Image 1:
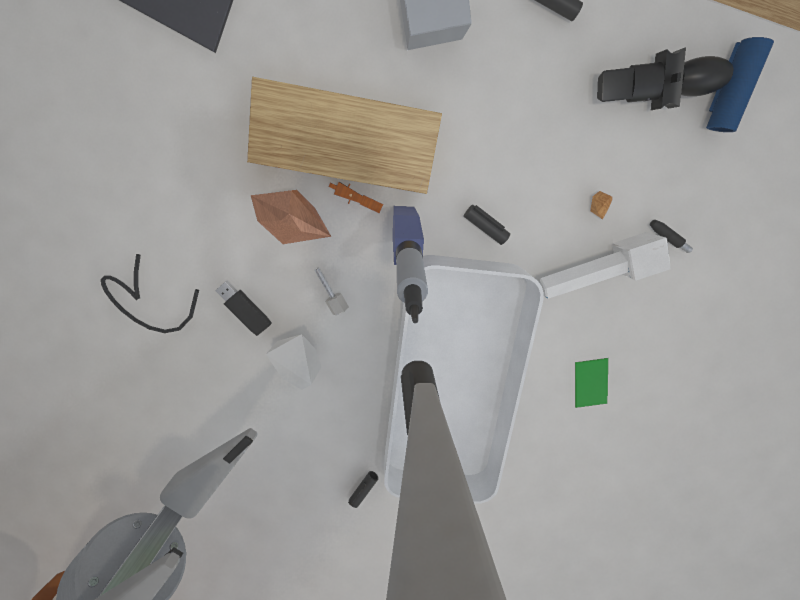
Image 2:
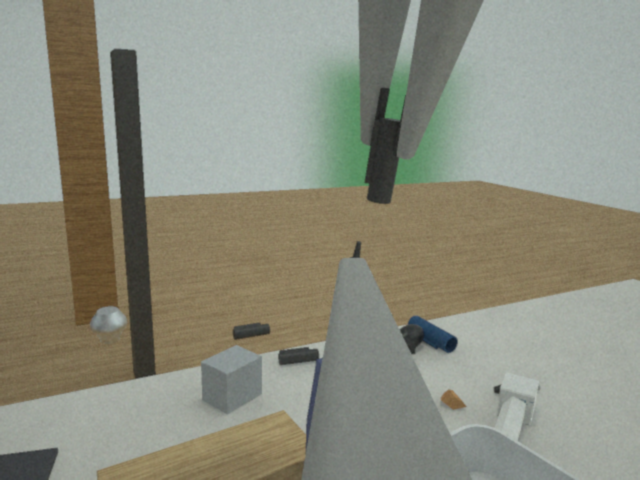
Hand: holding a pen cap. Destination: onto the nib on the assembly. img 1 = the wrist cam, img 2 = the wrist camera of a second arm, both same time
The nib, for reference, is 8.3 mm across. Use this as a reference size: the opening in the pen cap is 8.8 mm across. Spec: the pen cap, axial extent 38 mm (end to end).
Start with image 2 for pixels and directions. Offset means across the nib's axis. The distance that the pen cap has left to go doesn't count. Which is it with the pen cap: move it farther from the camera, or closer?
Move it farther from the camera, 5.2 mm.
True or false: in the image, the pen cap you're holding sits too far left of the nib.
False
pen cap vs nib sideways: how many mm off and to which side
5.6 mm, right
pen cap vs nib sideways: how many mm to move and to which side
5.6 mm, left
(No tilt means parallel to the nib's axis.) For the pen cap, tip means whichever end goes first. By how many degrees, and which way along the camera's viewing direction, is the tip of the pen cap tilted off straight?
4° toward the camera
